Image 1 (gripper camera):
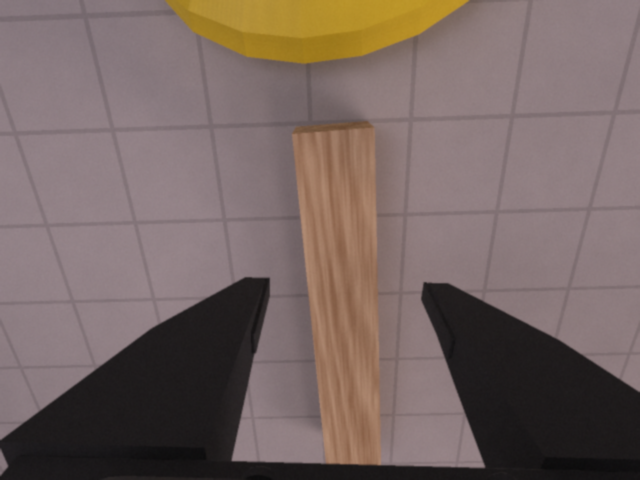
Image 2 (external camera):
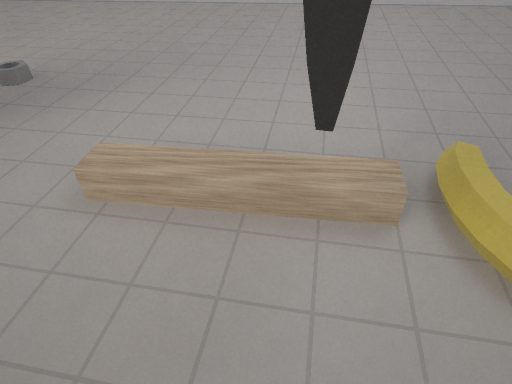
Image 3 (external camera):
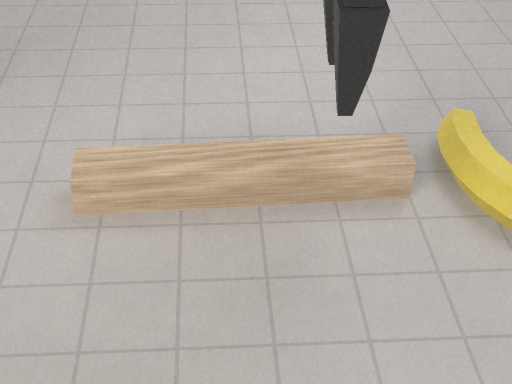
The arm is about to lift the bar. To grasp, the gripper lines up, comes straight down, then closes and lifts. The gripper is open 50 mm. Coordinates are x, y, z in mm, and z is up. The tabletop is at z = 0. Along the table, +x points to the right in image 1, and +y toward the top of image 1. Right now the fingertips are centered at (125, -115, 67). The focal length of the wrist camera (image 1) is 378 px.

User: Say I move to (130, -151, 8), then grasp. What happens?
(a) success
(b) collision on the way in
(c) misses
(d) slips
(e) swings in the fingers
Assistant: a

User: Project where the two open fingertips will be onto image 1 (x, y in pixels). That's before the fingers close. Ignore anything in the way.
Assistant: (299, 287) and (397, 290)
